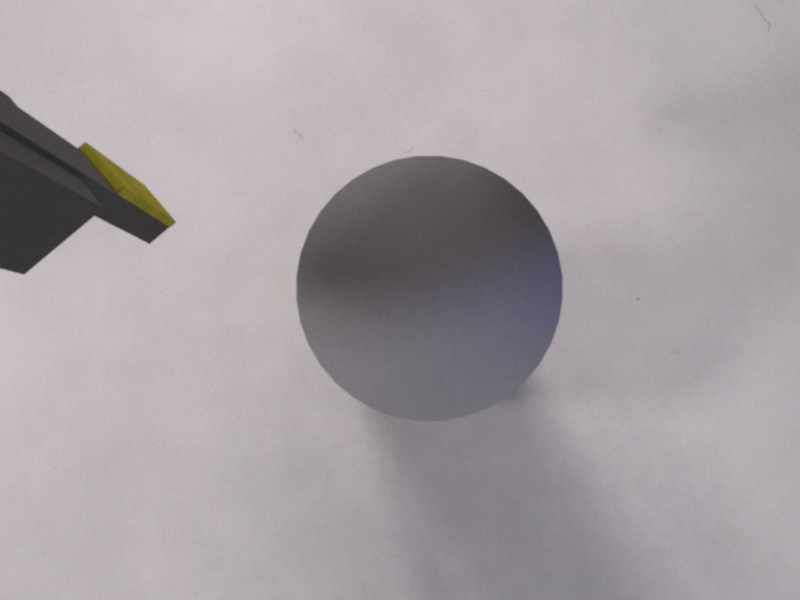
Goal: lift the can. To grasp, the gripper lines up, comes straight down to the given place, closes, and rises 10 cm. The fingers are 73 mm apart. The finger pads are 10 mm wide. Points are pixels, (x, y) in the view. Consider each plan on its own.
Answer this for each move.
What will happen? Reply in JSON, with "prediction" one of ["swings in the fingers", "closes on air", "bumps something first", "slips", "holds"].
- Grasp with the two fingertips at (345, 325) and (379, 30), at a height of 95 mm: {"prediction": "bumps something first"}
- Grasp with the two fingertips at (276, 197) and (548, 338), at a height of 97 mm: {"prediction": "holds"}
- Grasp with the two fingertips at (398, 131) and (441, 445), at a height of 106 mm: {"prediction": "holds"}
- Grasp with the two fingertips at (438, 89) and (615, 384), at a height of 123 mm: {"prediction": "slips"}
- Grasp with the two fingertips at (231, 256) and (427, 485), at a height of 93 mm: {"prediction": "slips"}
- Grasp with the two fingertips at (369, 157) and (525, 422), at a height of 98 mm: {"prediction": "holds"}
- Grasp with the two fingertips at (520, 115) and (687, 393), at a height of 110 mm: {"prediction": "closes on air"}
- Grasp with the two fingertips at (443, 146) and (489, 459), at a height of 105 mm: {"prediction": "holds"}
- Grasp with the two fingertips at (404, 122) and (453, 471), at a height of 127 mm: {"prediction": "holds"}
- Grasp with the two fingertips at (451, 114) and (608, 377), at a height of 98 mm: {"prediction": "slips"}
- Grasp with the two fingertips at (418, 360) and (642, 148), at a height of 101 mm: {"prediction": "bumps something first"}
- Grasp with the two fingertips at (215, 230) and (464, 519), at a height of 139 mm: {"prediction": "closes on air"}
